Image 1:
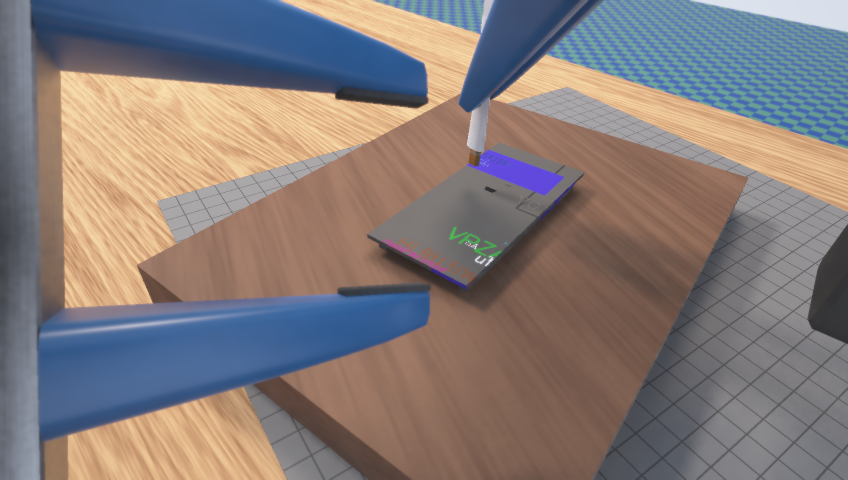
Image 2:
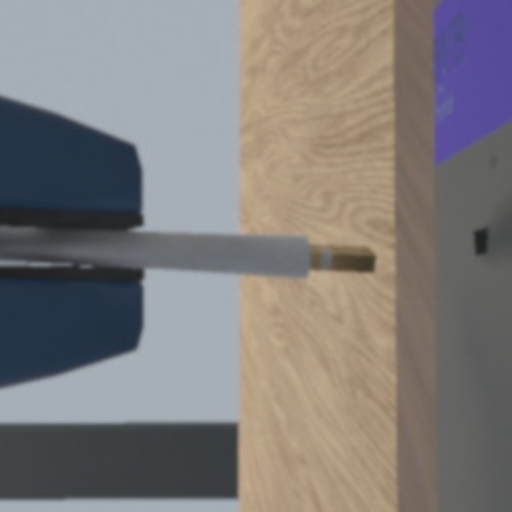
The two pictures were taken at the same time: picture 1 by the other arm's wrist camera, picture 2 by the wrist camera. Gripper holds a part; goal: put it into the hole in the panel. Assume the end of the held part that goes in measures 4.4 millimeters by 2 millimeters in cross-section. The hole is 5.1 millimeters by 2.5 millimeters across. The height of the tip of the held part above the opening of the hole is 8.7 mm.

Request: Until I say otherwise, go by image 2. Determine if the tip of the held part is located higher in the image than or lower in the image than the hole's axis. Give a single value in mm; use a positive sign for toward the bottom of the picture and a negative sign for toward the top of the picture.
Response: 1.7
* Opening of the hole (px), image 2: (480, 241)
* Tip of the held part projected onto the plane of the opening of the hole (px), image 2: (458, 259)
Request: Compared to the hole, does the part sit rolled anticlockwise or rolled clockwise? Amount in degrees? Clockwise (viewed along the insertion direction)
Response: Clockwise, 16 deg
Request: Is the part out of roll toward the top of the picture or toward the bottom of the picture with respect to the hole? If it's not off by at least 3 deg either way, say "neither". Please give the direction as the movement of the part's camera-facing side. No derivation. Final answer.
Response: Down
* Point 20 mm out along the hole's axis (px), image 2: (268, 244)
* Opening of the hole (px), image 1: (489, 189)
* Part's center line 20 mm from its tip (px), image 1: (479, 113)
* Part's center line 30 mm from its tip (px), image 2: (79, 246)
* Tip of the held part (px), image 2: (372, 260)
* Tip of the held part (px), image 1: (473, 164)
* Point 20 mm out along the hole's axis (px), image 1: (495, 142)
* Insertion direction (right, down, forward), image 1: [-0.02, 0.79, 0.62]
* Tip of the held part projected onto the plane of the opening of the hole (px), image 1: (471, 184)
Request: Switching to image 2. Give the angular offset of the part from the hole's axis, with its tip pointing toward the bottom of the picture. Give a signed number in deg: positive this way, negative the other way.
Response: 3
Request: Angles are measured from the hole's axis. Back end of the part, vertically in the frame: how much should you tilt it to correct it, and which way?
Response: 3°, down
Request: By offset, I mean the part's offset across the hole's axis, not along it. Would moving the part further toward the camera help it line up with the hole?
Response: Yes
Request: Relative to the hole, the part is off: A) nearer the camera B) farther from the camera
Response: B
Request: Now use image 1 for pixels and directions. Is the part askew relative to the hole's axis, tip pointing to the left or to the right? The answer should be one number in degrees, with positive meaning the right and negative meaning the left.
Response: -2
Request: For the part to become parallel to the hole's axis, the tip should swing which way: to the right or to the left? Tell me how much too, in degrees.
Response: Right, 2 deg
